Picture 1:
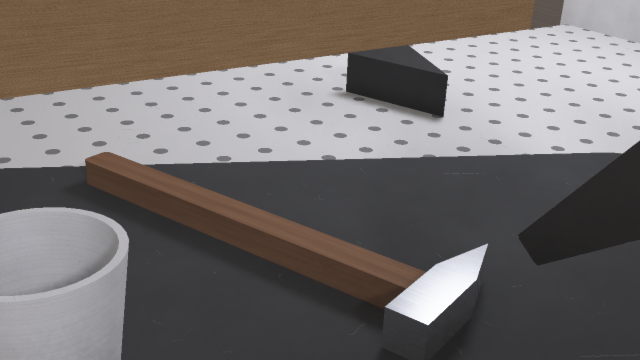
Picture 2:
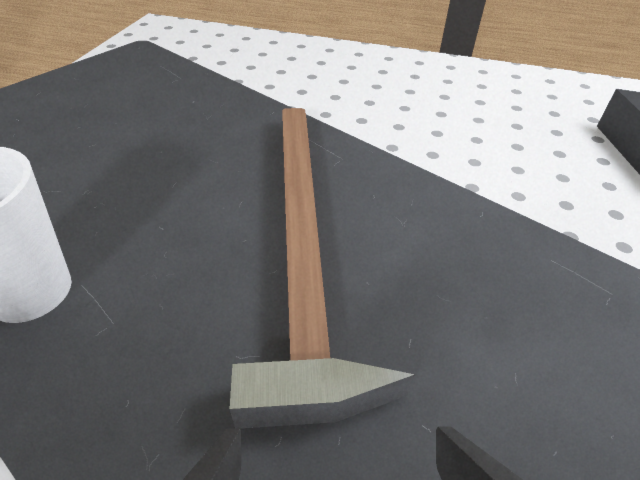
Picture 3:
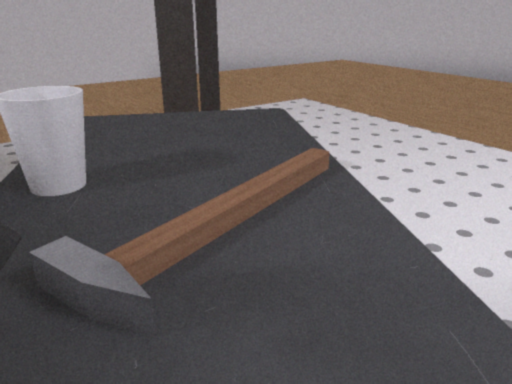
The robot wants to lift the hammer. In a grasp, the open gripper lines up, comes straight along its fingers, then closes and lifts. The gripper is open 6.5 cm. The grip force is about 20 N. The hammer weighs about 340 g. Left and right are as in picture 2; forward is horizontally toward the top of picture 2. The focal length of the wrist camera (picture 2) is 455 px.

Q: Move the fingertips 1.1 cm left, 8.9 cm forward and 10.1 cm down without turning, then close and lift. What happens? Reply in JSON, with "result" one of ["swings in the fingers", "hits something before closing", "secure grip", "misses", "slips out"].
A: {"result": "hits something before closing"}

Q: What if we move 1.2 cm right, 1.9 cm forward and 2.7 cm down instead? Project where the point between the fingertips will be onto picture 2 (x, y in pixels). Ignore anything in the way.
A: (363, 425)
